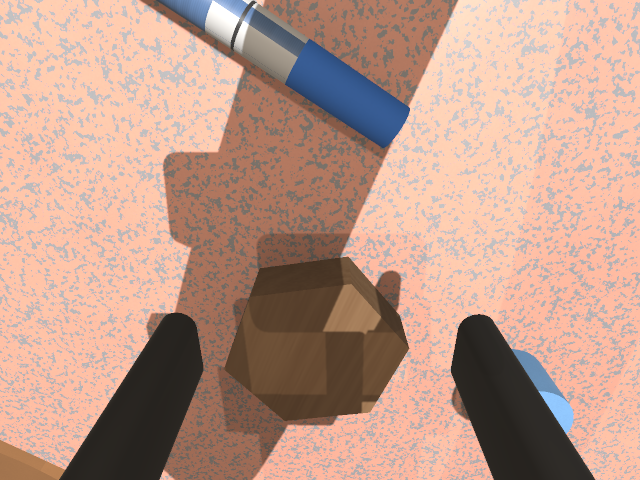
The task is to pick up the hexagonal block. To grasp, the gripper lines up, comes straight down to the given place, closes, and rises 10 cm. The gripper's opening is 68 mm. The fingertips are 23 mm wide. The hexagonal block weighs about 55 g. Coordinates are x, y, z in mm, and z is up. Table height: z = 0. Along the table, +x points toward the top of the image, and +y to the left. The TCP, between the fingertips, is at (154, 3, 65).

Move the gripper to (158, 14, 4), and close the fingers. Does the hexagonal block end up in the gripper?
No.
